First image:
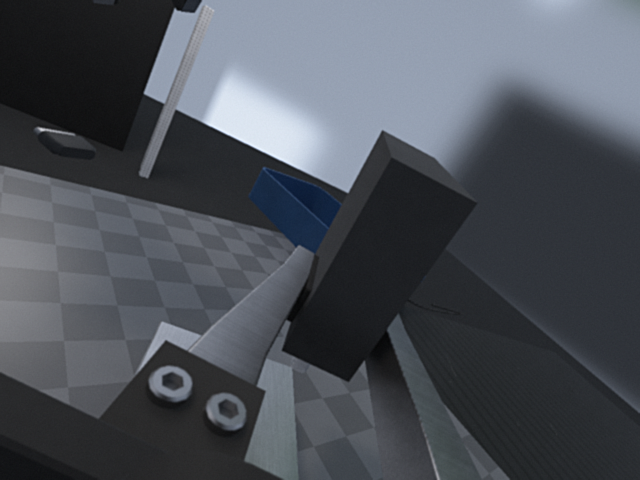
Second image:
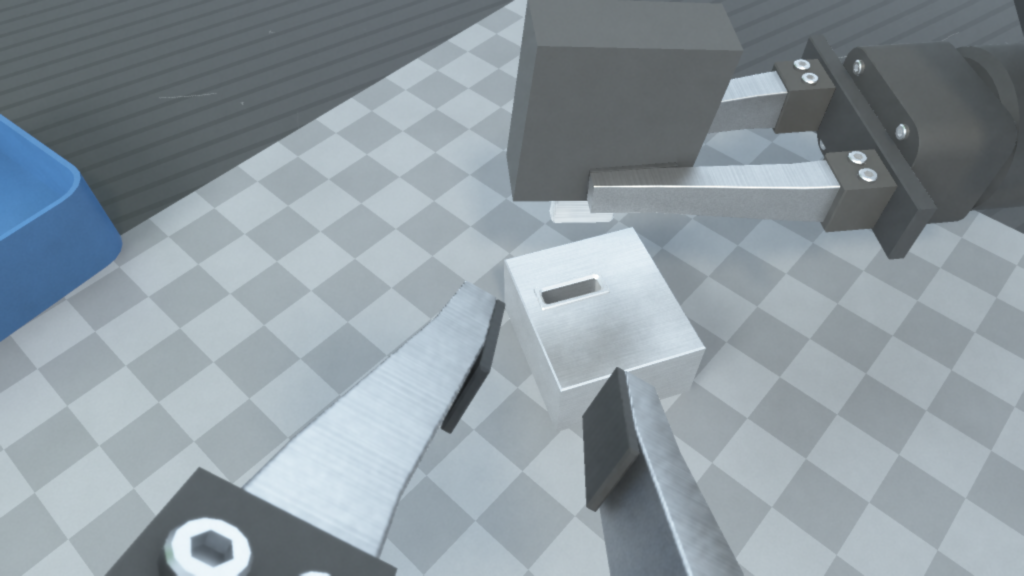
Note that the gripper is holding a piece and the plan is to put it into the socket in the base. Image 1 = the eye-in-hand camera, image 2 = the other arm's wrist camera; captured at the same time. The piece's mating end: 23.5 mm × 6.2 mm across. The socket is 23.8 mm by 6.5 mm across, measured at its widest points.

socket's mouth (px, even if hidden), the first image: (245, 381)
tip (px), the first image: (302, 350)
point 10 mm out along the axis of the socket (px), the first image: (255, 364)
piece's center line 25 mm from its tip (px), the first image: (331, 302)
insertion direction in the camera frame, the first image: [-0.50, 0.81, 0.31]
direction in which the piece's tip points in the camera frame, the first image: [-0.44, 0.80, 0.41]
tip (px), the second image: (580, 216)
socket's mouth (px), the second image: (571, 289)
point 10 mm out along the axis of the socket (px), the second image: (573, 273)
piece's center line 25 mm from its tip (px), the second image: (594, 168)
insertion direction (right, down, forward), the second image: [0.00, 0.61, 0.79]
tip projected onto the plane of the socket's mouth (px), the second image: (575, 265)
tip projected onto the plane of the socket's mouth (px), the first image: (268, 400)

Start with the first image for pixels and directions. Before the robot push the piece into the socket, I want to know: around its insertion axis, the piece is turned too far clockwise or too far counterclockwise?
Too far clockwise

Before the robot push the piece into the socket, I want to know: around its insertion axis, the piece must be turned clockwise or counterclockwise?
Counterclockwise

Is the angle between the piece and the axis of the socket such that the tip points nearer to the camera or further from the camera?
further

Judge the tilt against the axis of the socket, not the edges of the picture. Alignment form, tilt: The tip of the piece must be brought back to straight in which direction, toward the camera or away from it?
The tip must be brought back 6° toward the camera.

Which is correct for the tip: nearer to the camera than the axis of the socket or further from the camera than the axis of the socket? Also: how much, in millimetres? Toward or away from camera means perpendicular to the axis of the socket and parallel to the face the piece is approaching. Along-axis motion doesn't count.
1.4 mm nearer

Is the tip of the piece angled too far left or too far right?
Too far right

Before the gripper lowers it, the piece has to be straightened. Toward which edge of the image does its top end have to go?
Right

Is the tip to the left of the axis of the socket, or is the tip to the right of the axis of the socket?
right

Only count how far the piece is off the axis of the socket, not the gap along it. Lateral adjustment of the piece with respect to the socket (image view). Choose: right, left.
Left
